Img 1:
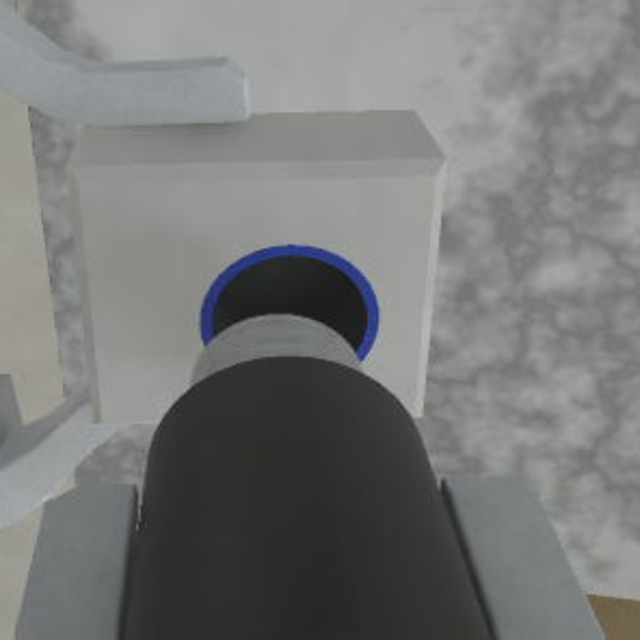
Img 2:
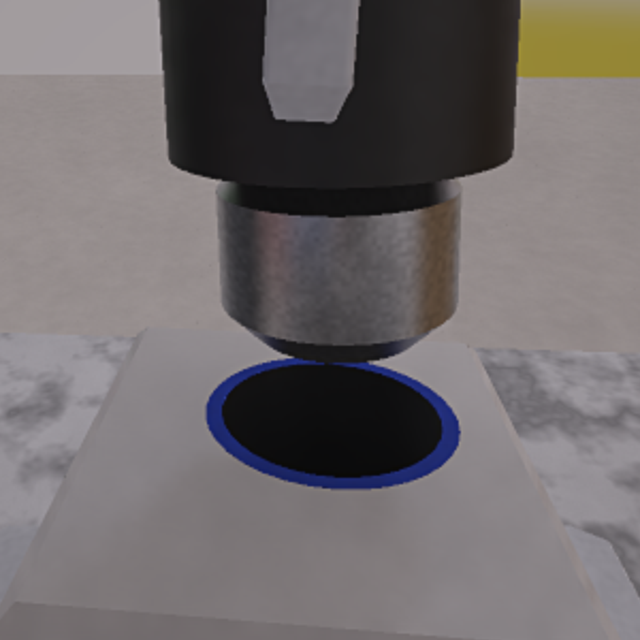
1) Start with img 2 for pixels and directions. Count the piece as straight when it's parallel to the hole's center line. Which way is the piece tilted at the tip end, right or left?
Right
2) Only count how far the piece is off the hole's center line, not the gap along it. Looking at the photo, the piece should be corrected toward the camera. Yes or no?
No
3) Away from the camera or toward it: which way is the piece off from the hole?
toward
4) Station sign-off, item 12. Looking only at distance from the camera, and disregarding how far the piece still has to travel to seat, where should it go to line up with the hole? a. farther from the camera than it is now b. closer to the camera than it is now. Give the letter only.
a
